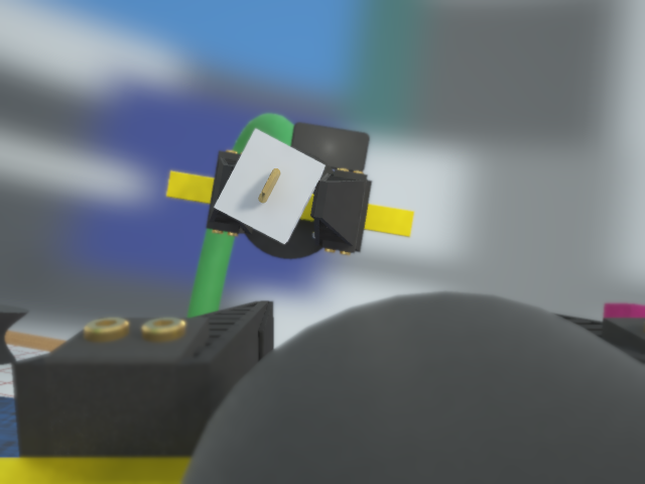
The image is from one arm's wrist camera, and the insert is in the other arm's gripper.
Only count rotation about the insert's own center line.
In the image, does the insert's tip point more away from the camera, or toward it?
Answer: toward

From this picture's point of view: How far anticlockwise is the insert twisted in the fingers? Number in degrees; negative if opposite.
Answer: -18.1
